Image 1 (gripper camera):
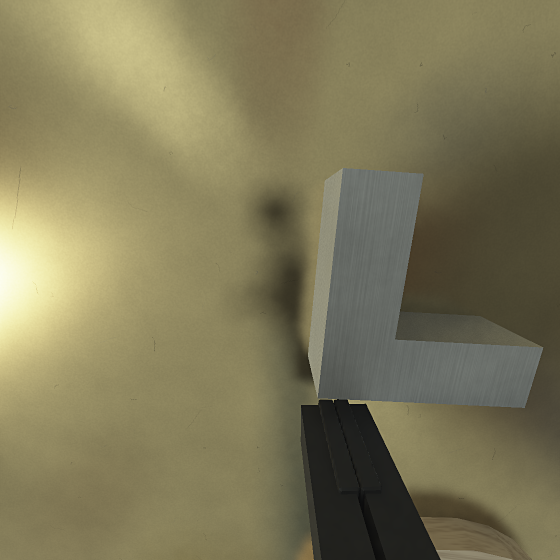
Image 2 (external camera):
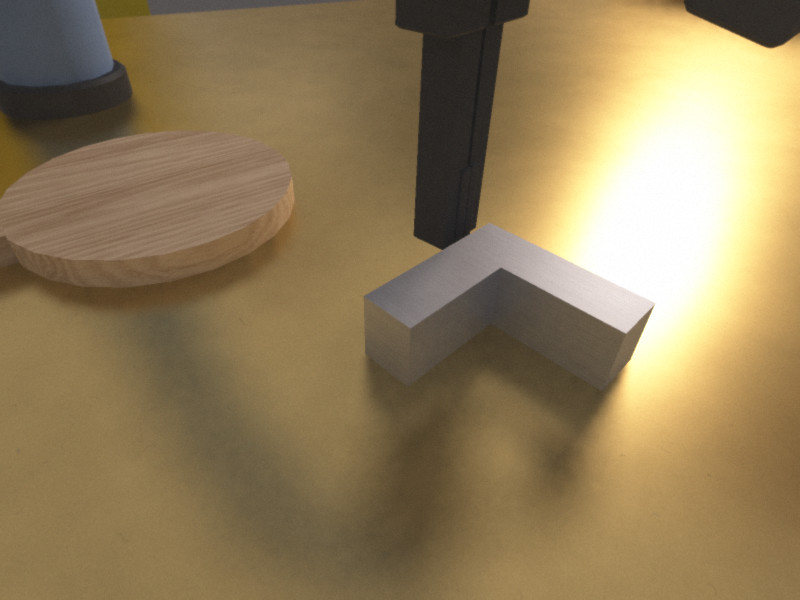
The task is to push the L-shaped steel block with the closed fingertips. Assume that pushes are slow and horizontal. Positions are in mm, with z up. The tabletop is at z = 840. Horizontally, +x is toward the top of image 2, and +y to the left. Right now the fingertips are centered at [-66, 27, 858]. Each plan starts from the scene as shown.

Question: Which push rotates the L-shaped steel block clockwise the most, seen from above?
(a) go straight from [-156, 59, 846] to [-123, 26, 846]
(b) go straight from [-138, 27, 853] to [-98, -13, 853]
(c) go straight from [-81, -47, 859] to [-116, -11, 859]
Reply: (c)

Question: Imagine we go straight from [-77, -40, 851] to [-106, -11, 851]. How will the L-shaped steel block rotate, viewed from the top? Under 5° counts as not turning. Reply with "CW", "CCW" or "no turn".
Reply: CW

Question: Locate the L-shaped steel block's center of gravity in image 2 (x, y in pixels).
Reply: [498, 304]

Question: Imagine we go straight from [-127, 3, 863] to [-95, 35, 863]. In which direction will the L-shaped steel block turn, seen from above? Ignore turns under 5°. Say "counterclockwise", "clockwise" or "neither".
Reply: clockwise

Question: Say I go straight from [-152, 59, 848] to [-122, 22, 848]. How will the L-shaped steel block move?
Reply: It slides along with almost no turn.

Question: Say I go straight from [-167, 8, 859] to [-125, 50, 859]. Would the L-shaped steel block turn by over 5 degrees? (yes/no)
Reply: yes
